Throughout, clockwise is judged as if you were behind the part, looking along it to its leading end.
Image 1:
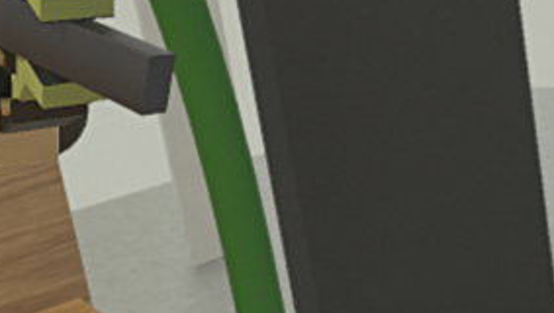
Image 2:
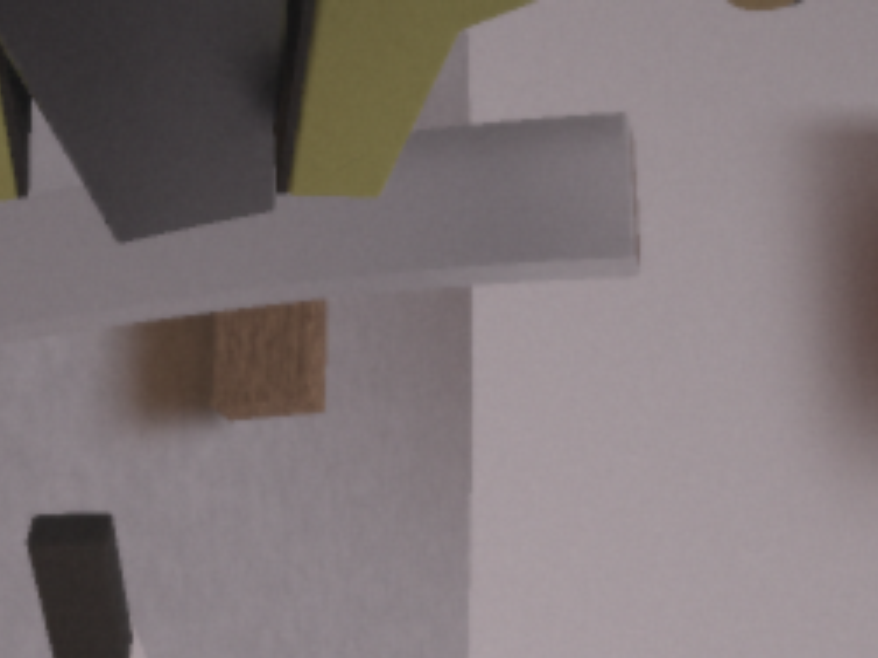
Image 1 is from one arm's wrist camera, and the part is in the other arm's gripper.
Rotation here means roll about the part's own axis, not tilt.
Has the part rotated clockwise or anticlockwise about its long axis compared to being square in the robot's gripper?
anticlockwise
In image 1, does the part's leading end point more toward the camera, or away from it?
toward
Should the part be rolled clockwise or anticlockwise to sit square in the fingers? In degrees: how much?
clockwise, 11.8°
